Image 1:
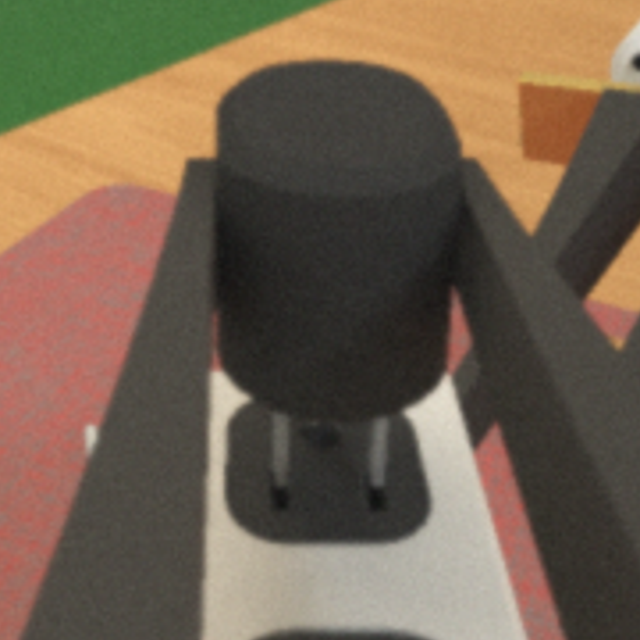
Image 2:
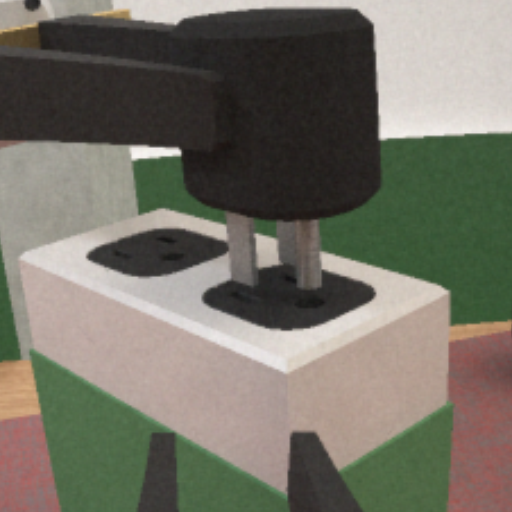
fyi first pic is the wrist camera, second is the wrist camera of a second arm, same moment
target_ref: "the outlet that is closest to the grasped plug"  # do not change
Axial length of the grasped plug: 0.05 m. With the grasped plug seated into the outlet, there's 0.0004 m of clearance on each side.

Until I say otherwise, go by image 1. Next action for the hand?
It's lined up and straight, so guide it straight in.
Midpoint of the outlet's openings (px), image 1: [324, 462]
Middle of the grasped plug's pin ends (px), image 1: [324, 444]
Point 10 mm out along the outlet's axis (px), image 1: [326, 401]
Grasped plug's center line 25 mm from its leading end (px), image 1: [329, 285]
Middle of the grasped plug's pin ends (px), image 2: [287, 280]
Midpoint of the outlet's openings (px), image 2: [288, 294]
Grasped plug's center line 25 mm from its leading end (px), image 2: [278, 152]
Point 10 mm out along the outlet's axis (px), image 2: [285, 244]
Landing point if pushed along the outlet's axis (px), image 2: [288, 294]
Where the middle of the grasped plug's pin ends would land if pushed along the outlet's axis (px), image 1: [324, 462]
